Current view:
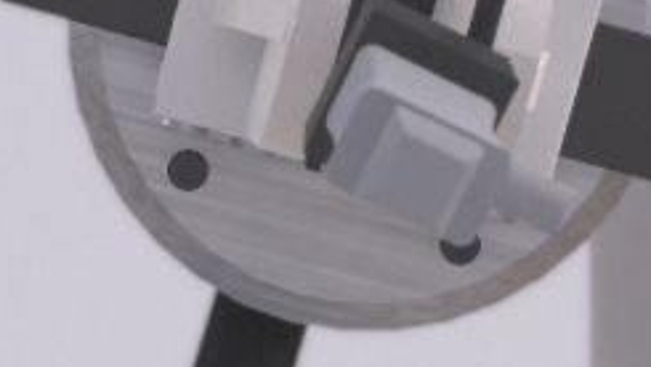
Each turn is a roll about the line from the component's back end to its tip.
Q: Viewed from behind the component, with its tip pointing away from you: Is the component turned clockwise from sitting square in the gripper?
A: No
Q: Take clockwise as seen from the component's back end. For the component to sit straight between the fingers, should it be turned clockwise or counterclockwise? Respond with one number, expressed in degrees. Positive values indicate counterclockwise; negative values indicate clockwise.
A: -11
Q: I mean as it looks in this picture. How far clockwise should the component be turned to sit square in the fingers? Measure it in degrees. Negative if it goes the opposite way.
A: -11
